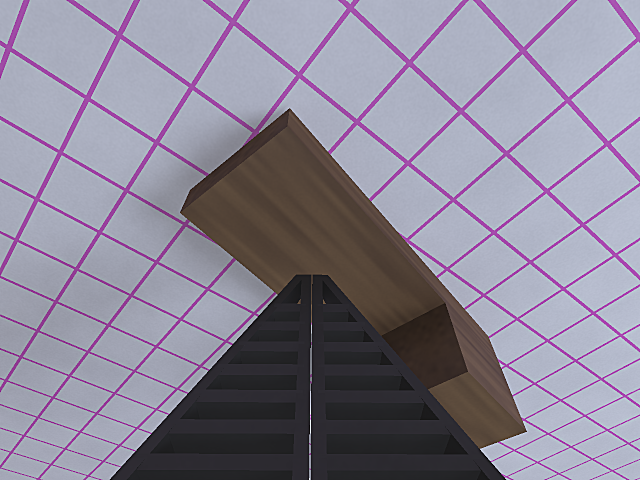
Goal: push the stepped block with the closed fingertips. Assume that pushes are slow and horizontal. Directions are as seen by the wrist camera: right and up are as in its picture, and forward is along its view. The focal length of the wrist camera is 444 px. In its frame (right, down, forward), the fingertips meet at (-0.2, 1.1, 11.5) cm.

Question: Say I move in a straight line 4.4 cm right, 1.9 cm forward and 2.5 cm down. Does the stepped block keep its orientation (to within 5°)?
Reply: No.

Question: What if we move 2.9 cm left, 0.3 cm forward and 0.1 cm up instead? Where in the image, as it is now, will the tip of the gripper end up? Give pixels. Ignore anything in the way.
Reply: (203, 275)

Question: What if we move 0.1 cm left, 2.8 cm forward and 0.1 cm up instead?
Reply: (309, 270)

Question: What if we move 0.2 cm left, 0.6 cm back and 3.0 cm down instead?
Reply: (301, 407)

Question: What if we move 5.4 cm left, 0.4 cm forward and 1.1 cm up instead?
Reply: (110, 239)

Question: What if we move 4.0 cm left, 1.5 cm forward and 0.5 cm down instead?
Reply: (175, 295)
